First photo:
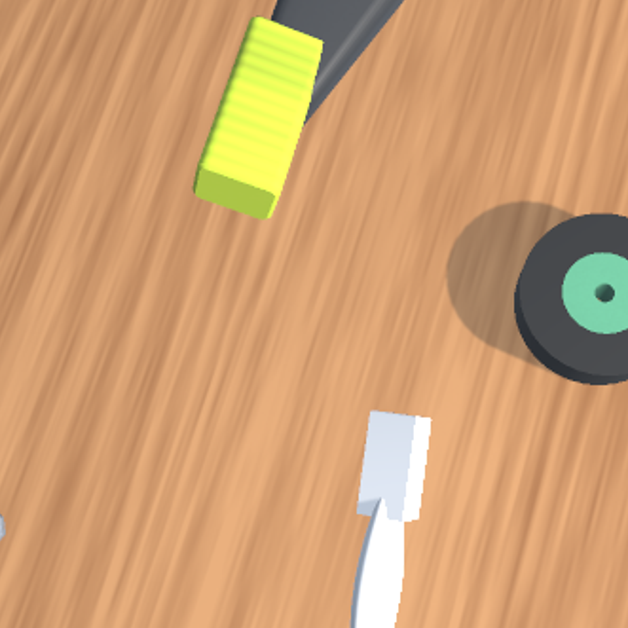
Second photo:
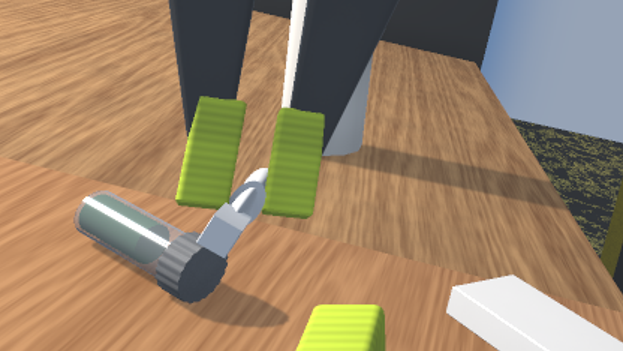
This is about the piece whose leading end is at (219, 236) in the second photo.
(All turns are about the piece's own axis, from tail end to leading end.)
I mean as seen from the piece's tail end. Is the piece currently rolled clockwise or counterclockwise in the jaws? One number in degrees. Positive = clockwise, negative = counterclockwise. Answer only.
-22
